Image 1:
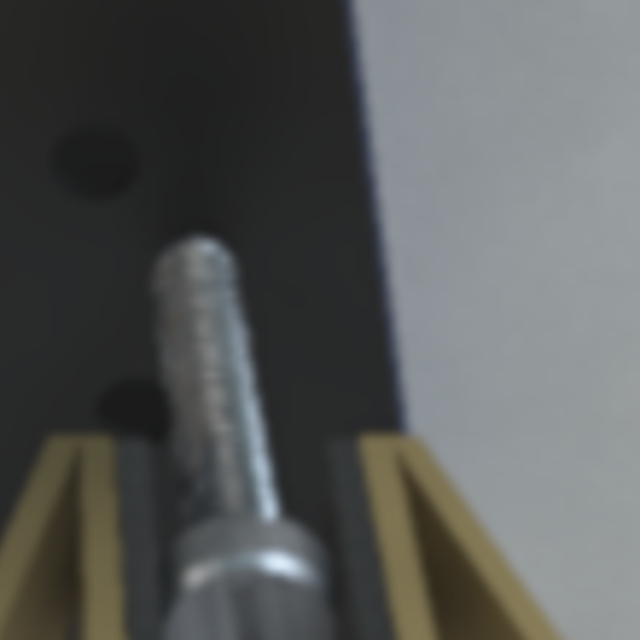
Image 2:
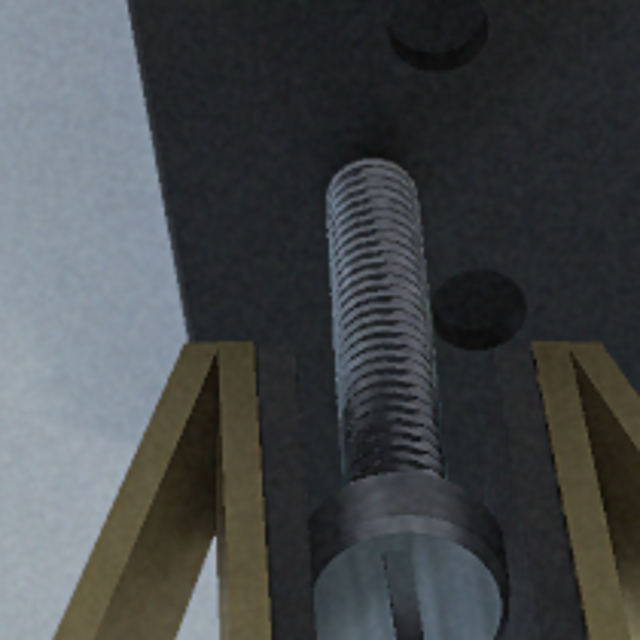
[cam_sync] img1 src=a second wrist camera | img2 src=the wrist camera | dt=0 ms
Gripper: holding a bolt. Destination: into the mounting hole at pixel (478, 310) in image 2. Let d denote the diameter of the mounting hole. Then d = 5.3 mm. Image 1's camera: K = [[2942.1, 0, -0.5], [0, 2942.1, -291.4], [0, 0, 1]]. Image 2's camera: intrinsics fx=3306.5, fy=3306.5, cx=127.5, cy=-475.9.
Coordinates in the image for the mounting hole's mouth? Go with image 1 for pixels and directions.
(95,163)
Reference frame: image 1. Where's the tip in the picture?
(194,274)
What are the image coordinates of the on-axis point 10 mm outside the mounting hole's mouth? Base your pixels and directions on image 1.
(100,255)
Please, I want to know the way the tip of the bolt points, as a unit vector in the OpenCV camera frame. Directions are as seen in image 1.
[-0.02, -0.37, 0.93]
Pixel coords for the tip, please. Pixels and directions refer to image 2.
(371,194)
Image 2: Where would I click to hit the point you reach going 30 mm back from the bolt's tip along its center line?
(401,565)
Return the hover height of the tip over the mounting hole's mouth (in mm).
0 mm
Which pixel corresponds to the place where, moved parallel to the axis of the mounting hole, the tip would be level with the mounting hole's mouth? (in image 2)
(371,192)
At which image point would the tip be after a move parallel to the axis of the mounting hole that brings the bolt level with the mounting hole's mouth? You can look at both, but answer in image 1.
(193,272)
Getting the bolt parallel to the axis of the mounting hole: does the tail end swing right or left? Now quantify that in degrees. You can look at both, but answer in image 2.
Right, 1°
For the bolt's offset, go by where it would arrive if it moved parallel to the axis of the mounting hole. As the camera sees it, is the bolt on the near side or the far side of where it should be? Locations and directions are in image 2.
the near side
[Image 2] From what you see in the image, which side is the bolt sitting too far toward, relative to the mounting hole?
The left
